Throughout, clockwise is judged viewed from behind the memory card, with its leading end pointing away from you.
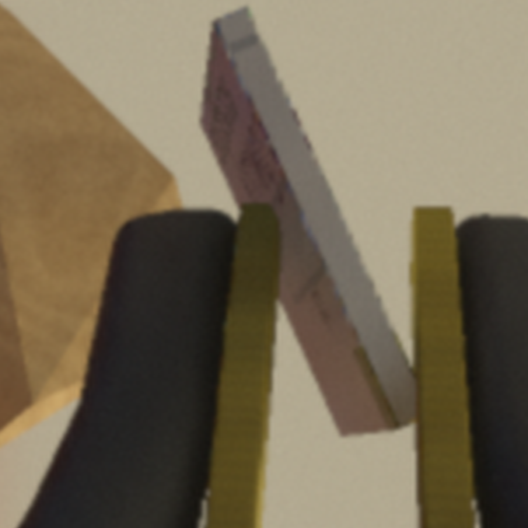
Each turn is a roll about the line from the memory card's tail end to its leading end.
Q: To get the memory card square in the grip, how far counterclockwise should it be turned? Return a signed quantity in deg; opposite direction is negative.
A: -26
